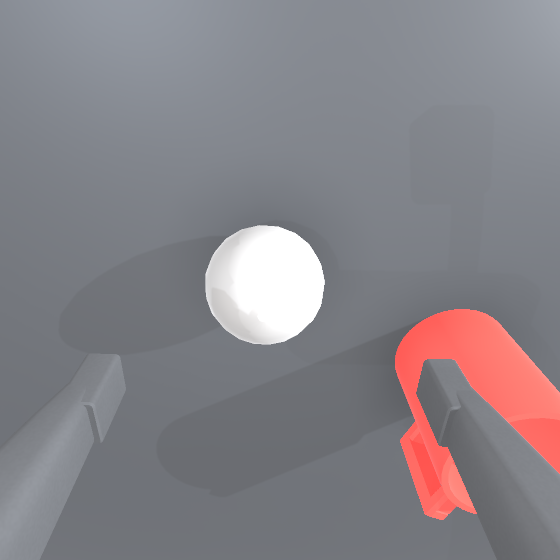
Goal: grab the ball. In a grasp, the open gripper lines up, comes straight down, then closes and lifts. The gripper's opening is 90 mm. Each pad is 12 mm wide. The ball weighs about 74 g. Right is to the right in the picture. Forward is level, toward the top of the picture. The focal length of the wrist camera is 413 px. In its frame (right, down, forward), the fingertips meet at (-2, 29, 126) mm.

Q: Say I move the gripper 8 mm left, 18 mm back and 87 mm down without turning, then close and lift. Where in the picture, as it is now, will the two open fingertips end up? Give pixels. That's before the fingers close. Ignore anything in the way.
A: (169, 286) and (345, 289)

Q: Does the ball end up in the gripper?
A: Yes.

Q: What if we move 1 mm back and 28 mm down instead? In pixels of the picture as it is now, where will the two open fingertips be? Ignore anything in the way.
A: (149, 324) and (394, 328)

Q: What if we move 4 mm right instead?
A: (136, 372) and (431, 376)

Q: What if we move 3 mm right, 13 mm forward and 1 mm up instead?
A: (124, 341) and (436, 346)

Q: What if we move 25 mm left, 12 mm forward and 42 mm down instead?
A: (87, 273) and (325, 278)

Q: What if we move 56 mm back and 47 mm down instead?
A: (177, 398) and (369, 401)

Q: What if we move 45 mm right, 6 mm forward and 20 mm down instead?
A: (273, 316) and (533, 321)

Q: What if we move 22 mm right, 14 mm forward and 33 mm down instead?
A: (208, 281) and (456, 286)
